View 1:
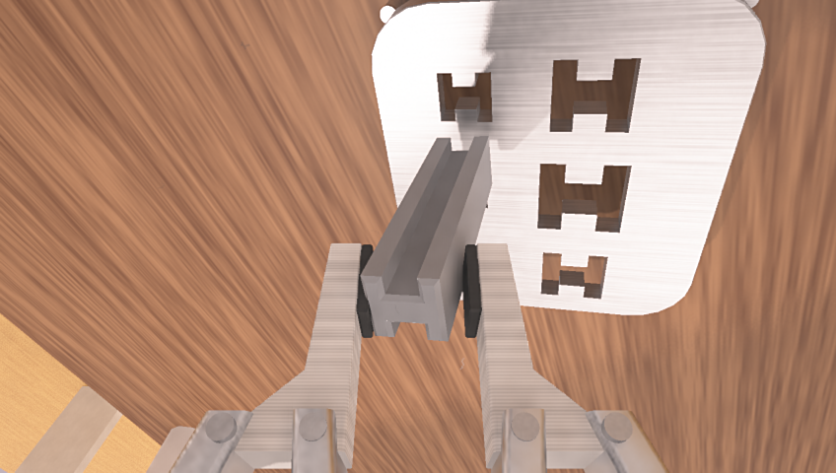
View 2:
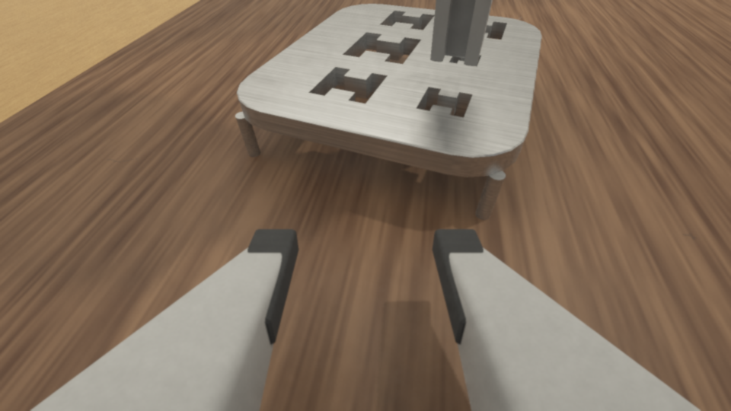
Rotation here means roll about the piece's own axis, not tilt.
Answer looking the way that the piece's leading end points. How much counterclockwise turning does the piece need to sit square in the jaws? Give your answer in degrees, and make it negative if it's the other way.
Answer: -8
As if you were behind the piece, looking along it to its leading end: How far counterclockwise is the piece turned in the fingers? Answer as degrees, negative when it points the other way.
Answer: +8
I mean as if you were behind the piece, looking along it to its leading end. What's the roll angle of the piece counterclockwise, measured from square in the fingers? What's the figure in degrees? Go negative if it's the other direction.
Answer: +8
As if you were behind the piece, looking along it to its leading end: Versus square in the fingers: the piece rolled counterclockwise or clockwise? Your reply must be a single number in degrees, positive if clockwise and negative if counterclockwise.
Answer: -8
